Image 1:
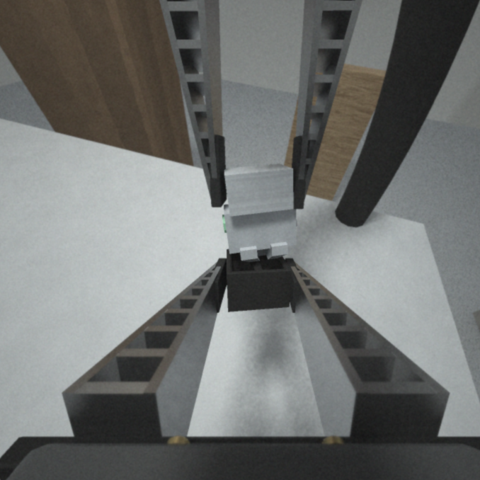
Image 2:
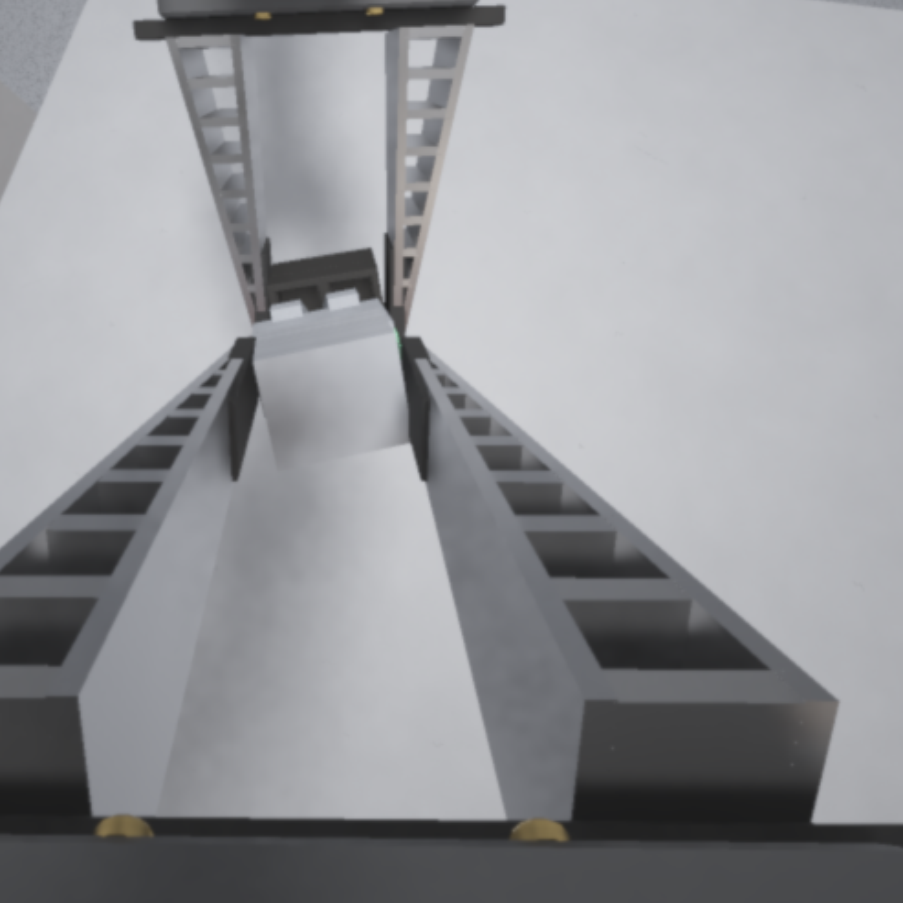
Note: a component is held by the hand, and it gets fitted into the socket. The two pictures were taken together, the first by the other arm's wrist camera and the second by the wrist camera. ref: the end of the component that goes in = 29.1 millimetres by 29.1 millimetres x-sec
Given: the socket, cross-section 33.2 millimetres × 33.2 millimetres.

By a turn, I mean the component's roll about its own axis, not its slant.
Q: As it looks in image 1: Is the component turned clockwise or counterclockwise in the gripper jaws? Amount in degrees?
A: Counterclockwise, 10°
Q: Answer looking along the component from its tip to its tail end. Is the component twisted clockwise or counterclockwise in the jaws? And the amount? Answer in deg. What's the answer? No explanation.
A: Clockwise, 10°
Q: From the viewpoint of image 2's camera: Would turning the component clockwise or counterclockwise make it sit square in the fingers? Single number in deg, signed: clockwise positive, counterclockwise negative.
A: 10
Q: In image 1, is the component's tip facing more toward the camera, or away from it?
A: Away
